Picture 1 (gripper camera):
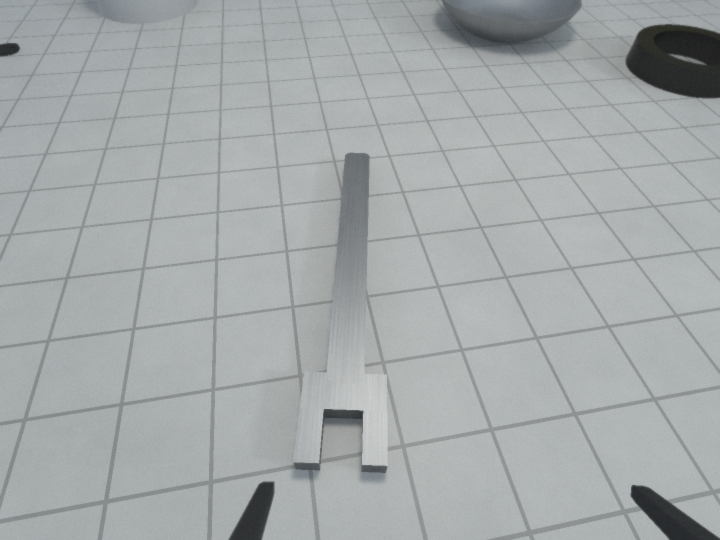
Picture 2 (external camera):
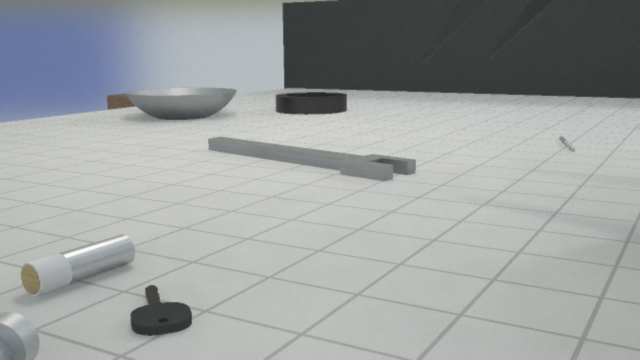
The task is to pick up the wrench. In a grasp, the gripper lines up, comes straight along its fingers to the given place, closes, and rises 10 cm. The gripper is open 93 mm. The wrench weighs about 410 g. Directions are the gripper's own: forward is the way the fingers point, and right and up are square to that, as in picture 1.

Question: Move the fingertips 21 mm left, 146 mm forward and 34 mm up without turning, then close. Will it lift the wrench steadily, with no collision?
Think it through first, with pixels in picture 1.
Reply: Open fingertips: (284, 283) and (444, 286)
Their height above the table: 9 mm
Way in: clear.
The fingers overlap it by 5 mm from their tips.
Width at the pads: 18 mm
Once gripped, the pads press on it head-on.
Weight: about 410 g
Center of mass: (350, 285)
The pads can hold that.
Answer: Yes

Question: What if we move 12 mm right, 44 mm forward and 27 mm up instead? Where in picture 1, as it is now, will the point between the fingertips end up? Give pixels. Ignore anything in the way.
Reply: (462, 343)
